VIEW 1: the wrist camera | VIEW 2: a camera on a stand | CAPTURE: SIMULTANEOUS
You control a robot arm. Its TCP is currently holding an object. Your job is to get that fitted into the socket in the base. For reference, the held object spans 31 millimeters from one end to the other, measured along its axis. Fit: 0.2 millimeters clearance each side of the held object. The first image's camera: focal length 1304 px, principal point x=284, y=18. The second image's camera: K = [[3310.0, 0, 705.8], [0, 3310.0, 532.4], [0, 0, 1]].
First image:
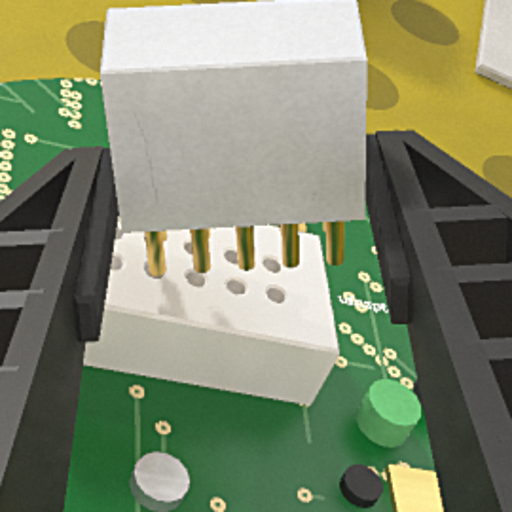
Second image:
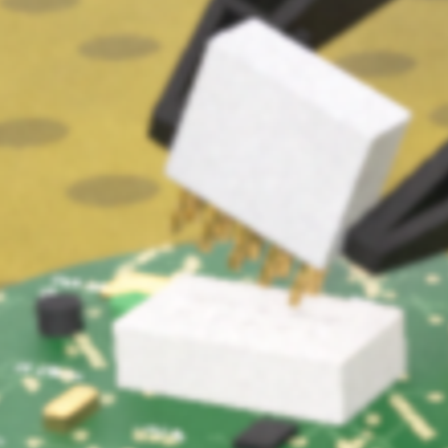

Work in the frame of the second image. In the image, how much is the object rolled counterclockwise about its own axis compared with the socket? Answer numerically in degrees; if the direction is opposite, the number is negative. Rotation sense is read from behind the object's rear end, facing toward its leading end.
-3

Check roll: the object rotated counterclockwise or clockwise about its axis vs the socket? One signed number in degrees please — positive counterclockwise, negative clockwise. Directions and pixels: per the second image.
-3

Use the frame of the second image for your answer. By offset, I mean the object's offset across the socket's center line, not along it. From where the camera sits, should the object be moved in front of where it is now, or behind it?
in front

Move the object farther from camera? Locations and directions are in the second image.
No

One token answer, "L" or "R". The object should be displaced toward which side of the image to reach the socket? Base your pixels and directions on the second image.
R

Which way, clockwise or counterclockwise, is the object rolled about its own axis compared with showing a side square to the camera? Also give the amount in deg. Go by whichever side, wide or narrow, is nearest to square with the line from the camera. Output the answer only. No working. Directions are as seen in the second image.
22° clockwise

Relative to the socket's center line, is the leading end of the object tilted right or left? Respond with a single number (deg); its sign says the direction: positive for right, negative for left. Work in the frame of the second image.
-20

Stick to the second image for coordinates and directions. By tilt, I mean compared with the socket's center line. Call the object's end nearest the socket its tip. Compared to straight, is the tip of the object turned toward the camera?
No
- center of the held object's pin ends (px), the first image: x=246, y=248
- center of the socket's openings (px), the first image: x=195, y=262
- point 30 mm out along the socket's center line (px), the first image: x=286, y=68
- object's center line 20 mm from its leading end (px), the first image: x=237, y=115
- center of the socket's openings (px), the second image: x=259, y=315
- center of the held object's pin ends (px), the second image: x=242, y=261
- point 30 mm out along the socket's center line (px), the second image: x=248, y=111
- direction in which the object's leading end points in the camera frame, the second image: [-0.38, 0.77, 0.51]
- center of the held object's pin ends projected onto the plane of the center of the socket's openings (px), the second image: x=245, y=304
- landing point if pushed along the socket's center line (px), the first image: x=227, y=286

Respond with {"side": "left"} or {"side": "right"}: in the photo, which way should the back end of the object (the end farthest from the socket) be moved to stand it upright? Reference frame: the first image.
{"side": "right"}

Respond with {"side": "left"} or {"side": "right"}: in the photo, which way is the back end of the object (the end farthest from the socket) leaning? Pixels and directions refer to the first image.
{"side": "left"}
